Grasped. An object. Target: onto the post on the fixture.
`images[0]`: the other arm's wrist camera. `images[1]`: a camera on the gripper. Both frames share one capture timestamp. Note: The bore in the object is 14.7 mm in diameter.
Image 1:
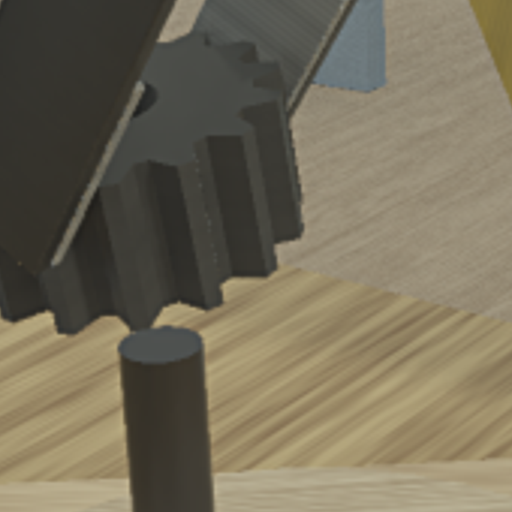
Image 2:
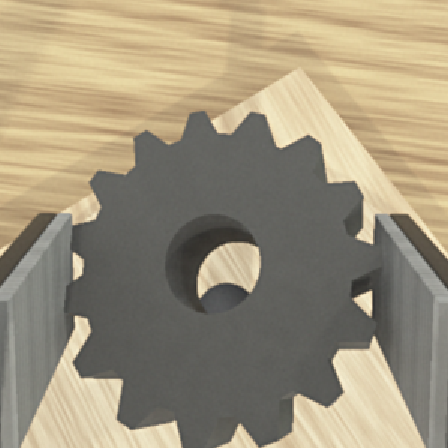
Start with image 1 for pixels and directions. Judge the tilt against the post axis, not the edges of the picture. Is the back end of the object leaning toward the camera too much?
Yes

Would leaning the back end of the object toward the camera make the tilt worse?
Yes

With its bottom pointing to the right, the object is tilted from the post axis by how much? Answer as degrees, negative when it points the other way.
7

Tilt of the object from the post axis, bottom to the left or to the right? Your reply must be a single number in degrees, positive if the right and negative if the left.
7

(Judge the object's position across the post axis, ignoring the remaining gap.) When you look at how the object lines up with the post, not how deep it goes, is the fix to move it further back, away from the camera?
No

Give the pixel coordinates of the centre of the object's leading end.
[136, 237]

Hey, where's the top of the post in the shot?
[160, 343]

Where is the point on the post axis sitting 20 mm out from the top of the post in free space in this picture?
[150, 216]

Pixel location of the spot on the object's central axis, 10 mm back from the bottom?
[123, 178]

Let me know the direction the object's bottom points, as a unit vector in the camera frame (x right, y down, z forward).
[0.17, 0.89, 0.43]

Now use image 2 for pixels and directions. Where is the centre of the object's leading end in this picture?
[236, 283]

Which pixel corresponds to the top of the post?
[226, 315]

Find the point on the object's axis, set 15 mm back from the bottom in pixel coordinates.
[220, 269]

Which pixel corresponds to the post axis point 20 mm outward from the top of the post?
[227, 304]

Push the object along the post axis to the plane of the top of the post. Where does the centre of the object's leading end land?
[235, 293]

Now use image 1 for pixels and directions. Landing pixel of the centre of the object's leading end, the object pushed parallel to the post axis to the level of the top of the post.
[144, 334]

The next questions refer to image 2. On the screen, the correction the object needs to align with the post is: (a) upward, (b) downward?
(b) downward

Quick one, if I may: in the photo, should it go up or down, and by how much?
Down, 4.2 mm

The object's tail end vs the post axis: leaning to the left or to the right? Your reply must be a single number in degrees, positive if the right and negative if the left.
-11

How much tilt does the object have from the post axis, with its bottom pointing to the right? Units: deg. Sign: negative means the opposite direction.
11
